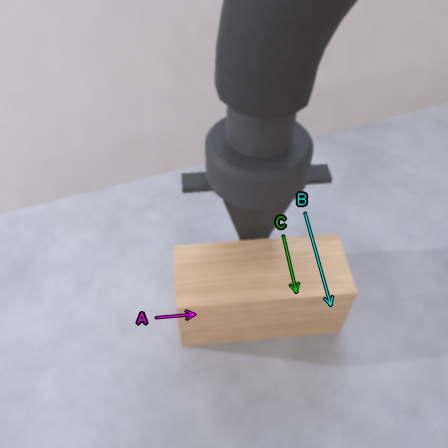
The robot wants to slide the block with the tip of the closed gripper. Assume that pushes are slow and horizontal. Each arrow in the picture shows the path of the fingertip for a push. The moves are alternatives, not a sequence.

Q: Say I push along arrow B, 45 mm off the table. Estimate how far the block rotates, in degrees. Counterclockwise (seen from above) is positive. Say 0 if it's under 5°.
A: -40

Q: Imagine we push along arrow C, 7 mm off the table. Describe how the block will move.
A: It slides, and turns clockwise by about 20° (seen from above).
